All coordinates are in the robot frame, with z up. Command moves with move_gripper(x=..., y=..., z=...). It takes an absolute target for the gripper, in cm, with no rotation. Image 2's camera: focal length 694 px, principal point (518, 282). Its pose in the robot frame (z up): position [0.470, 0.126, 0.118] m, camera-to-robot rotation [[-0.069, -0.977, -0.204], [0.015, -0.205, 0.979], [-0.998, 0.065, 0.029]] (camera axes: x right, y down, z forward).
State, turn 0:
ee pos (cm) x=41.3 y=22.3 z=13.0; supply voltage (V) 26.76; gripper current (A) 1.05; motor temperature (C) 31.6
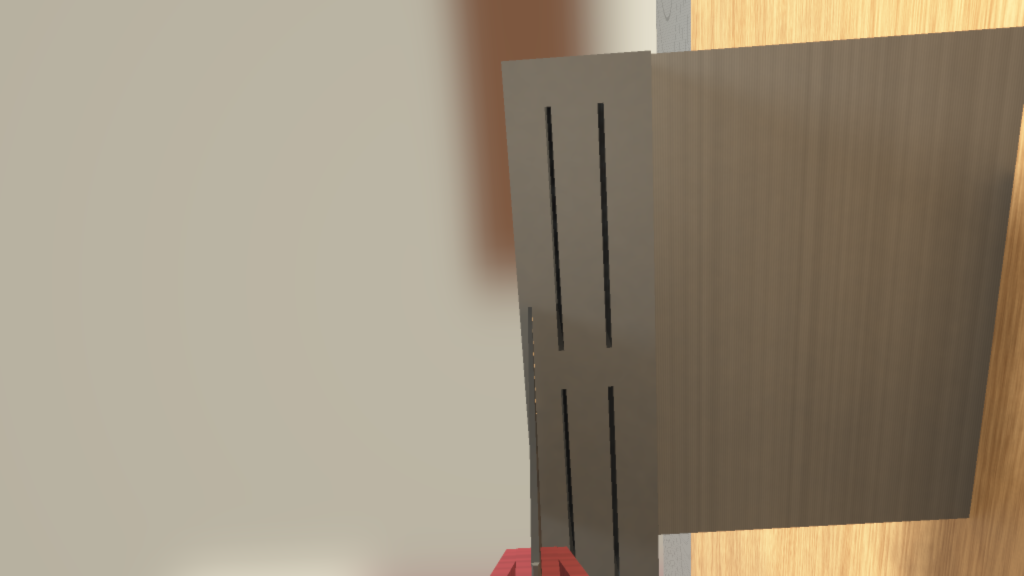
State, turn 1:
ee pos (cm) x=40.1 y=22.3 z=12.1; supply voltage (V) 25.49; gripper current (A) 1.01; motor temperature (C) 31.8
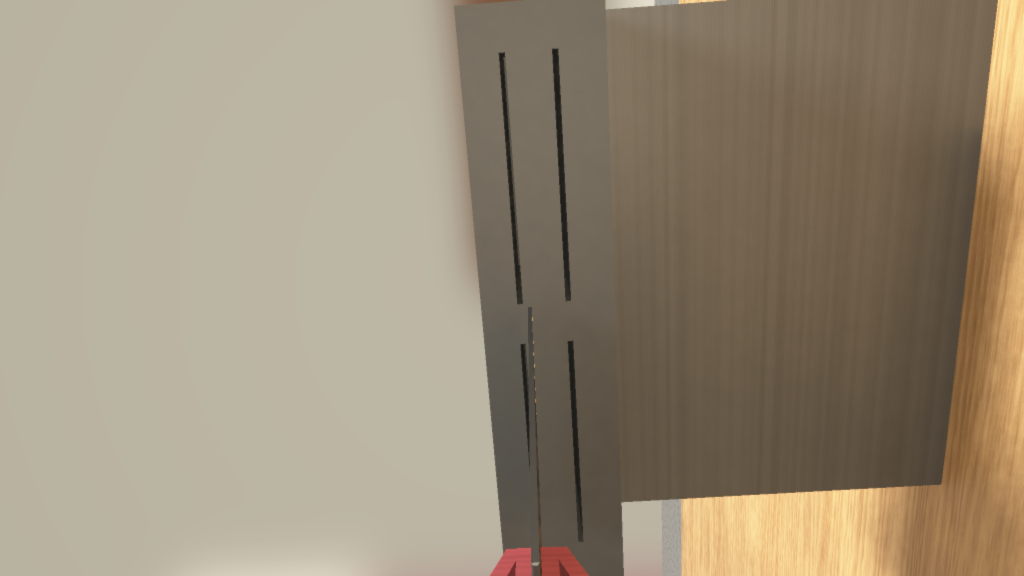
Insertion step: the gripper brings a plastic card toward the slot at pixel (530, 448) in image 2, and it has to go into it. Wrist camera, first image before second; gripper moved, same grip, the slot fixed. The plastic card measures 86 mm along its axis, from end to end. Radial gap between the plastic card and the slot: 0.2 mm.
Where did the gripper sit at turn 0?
x=41.3 y=22.3 z=13.0
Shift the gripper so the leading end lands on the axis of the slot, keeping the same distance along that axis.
move_gripper(x=39.1, y=22.4, z=12.3)
